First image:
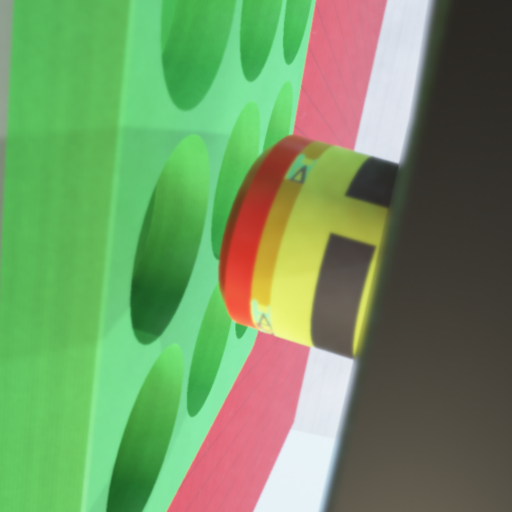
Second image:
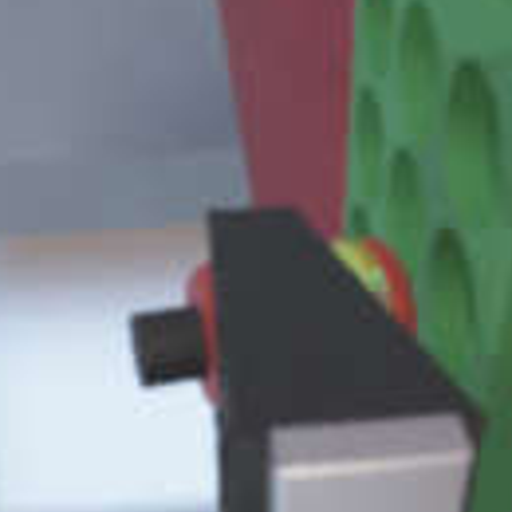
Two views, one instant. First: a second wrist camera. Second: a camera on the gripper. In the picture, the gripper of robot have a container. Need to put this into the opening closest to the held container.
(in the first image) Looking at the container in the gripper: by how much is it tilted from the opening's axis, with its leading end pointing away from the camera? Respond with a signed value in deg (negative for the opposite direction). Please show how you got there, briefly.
Leading end at [257, 225]
10 mm back along its center line: [322, 244]
If it were straight, that would be at [325, 239]
The difference has a component of 0.9 px closer to the camera
At about 0.56 px/mm, that's 0.9 / 0.56 = 1.6 mm
Its tail end leans asin(1.6 / 10) = 9° that way, so its leading end points farther from the camera
Final answer: 9

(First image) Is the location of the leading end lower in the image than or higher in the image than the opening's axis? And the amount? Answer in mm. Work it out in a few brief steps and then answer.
Leading end at [257, 225], opening at [174, 239]
Gap along the axis ≈ 10.3 mm
Pushed straight in, it lands at [187, 209]
Its miss has a component of 31.7 px up in the image
Scale that way ≈ 7.01 px/mm
Offset = 31.7 / 7.01 = 4.5 mm
Final answer: Higher, 4.5 mm

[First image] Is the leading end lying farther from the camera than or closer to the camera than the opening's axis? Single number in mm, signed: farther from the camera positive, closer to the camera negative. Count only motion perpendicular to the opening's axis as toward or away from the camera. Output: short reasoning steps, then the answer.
The first image: leading end at [257, 225], opening at [174, 239]
The second image: leading end at [390, 308], opening at [450, 304]
Let g be the gap along the axis, d the offset away from the first image's camera, and s the offset downward in the first image
s ≈ -4.5 mm
In the first image it looks 10.8 mm out along the axis: 0.96 g + 0.27 d + 0.01 s = 10.8
In the second image it looks -0.3 mm across the axis (down is positive): -0.86 d - 0.52 s = -0.3
Solving: g = 10.4 mm, d = 3.1 mm
Final answer: 3.1

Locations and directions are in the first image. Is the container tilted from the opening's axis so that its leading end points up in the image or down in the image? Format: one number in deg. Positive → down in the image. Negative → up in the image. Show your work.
Leading end at [257, 225]
10 mm back along its center line: [322, 244]
If it were straight, that would be at [325, 239]
The difference has a component of 5.2 px down in the image
At about 6.88 px/mm, that's 5.2 / 6.88 = 0.8 mm
Its tail end leans asin(0.8 / 10) = 5° that way, so its leading end points up in the image
Final answer: -5

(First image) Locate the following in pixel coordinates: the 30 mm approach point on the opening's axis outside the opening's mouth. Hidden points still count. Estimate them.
[382, 284]

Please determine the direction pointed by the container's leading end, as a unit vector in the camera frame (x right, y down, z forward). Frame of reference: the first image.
[-0.95, -0.28, 0.12]

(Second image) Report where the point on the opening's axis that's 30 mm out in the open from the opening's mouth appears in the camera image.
[295, 317]

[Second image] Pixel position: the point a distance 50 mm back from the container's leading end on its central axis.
[136, 352]

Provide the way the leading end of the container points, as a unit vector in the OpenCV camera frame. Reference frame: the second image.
[0.97, -0.13, 0.22]

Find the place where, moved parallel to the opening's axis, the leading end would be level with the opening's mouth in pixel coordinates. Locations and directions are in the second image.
[441, 303]
